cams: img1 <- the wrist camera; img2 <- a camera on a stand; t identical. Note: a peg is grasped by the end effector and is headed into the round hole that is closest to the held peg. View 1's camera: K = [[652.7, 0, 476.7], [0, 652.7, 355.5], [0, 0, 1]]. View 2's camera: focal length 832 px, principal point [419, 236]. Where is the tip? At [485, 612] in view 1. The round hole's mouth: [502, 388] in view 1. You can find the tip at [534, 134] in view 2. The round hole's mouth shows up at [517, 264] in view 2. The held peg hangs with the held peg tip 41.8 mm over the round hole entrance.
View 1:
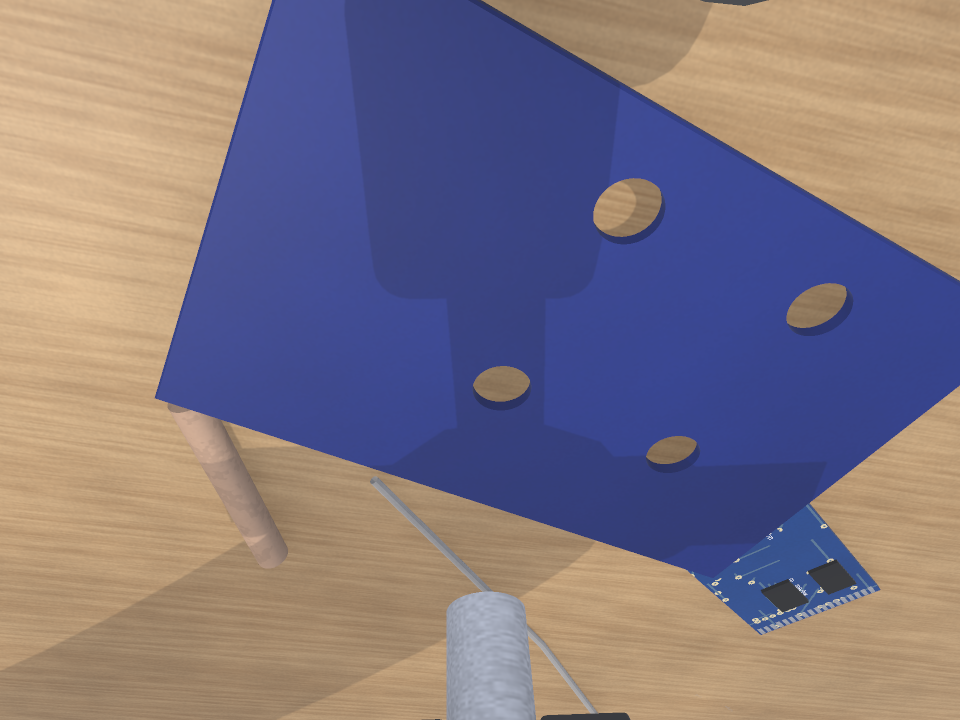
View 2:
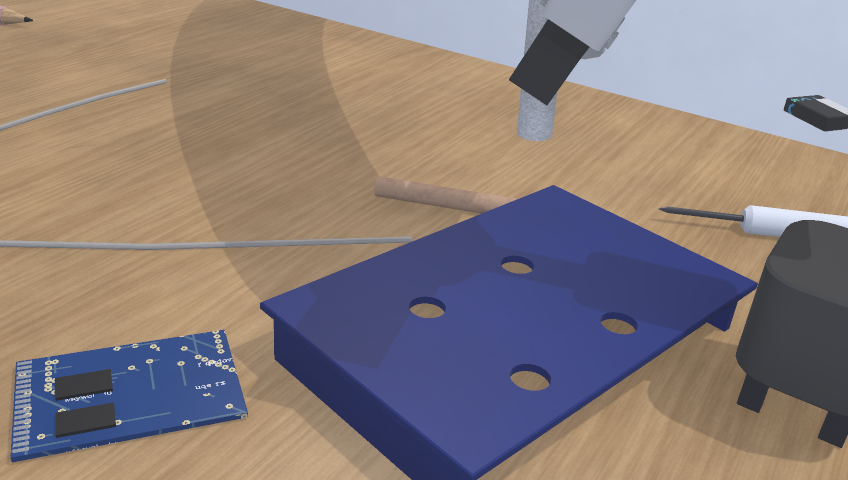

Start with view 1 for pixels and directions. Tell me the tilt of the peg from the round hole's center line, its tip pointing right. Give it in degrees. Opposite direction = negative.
-1
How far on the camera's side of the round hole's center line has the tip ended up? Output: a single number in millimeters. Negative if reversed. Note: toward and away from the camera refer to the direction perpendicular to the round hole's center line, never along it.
-1
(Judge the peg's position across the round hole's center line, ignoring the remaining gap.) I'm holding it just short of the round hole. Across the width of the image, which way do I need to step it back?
To the right.
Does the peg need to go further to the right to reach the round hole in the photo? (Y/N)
Y
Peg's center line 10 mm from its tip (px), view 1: [489, 693]
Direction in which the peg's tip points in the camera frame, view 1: [-0.04, -0.65, 0.76]
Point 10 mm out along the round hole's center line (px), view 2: [521, 236]
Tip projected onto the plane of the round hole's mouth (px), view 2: [515, 257]
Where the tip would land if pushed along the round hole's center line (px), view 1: [478, 395]
